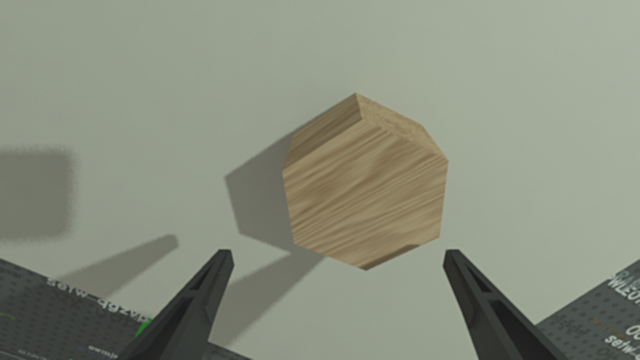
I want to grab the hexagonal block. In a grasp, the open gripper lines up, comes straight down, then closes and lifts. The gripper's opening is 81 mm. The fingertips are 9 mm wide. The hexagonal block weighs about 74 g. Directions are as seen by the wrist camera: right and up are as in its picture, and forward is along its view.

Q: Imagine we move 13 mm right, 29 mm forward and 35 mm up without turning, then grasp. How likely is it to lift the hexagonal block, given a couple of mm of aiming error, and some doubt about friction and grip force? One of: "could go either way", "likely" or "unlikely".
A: likely
